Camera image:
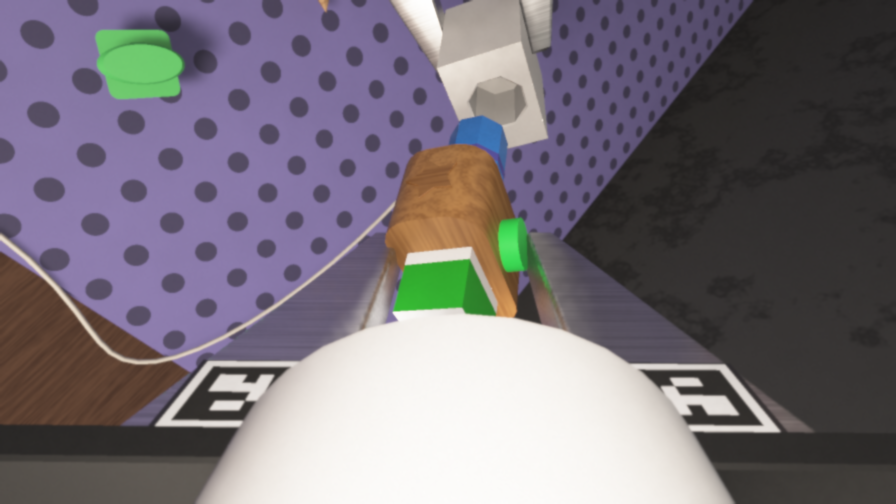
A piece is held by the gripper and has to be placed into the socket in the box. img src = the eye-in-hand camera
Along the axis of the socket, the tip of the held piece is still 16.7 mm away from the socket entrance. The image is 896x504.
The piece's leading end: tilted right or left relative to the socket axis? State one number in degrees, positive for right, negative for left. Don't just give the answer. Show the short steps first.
Leading end at (479, 137)
50 mm back along its center line: (458, 254)
If it were straight, that would be at (474, 251)
The difference has a component of 15.6 px left
At about 3.69 px/mm, that's 15.6 / 3.69 = 4.2 mm
Its tail end leans asin(4.2 / 50) = 5° that way, so its leading end points right
Answer: 5

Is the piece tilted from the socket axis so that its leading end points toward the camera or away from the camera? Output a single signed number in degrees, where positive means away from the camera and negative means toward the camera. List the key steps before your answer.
Leading end at (479, 137)
50 mm back along its center line: (458, 254)
If it were straight, that would be at (474, 251)
The difference has a component of 4.0 px away from the camera
At about 2.41 px/mm, that's 4.0 / 2.41 = 1.7 mm
Its tail end leans asin(1.7 / 50) = 2° that way, so its leading end points toward the camera
Answer: -2

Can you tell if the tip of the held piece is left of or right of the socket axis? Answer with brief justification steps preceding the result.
Leading end at (479, 137), socket at (497, 104)
Gap along the axis ≈ 16.7 mm
Pushed straight in, it lands at (480, 109)
Its miss has a component of 16.4 px left
Scale that way ≈ 2.85 px/mm
Offset = 16.4 / 2.85 = 5.8 mm
Answer: Left

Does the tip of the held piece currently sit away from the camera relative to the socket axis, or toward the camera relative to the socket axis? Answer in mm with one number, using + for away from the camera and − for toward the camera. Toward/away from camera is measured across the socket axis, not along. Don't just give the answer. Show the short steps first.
Leading end at (479, 137), socket at (497, 104)
Gap along the axis ≈ 16.7 mm
Pushed straight in, it lands at (480, 109)
Its miss has a component of 4.9 px away from the camera
Scale that way ≈ 2.48 px/mm
Offset = 4.9 / 2.48 = 2.0 mm
Answer: 2.0
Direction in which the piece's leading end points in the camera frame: [0.15, -0.78, 0.61]
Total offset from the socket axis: 6.1 mm
